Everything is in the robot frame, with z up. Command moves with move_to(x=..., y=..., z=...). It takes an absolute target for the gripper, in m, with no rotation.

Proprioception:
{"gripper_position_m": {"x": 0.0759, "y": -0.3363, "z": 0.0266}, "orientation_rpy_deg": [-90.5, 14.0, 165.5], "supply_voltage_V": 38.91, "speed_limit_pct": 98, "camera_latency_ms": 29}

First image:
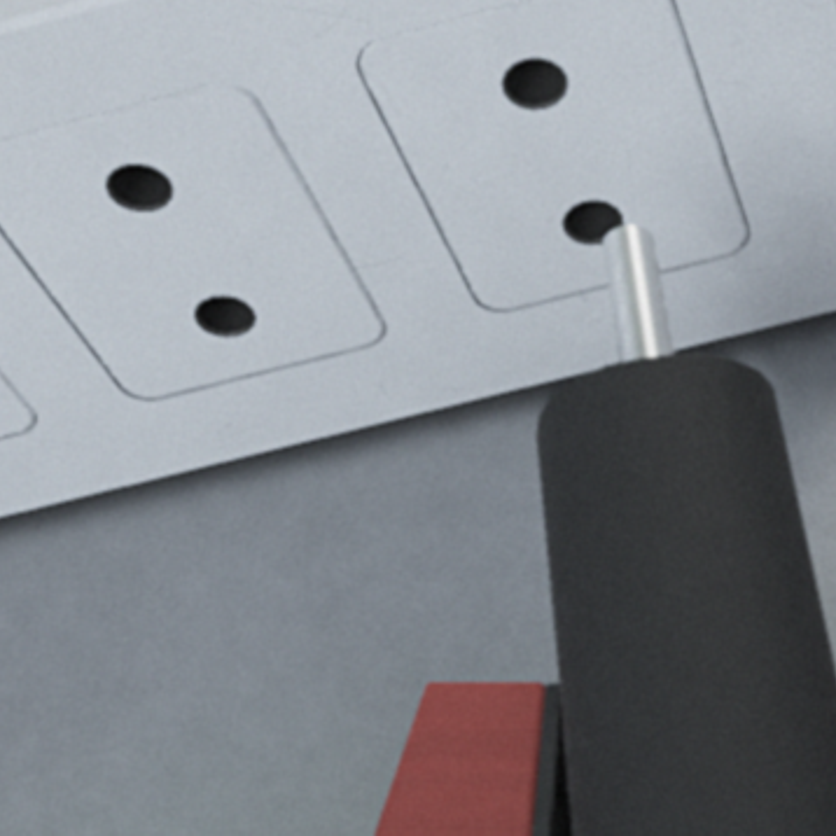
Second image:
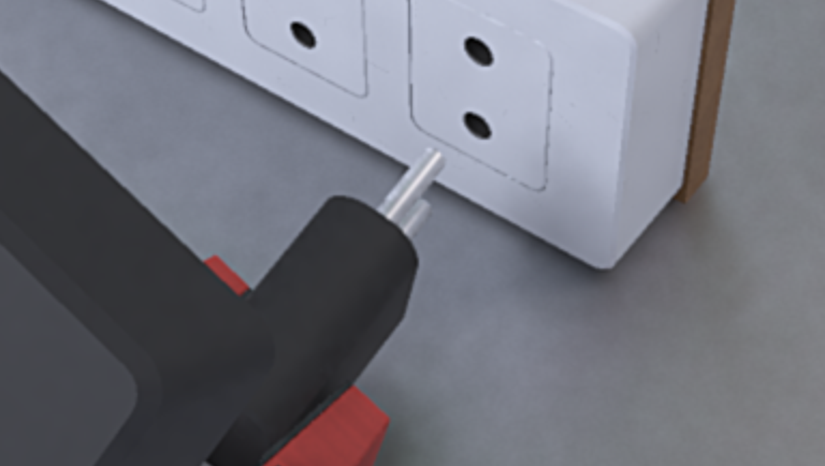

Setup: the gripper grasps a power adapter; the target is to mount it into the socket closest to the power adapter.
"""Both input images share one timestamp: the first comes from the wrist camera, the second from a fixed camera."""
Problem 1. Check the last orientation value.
[-90.5, 14.0, 165.5]
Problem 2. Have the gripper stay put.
move_to(x=0.0759, y=-0.3363, z=0.0266)
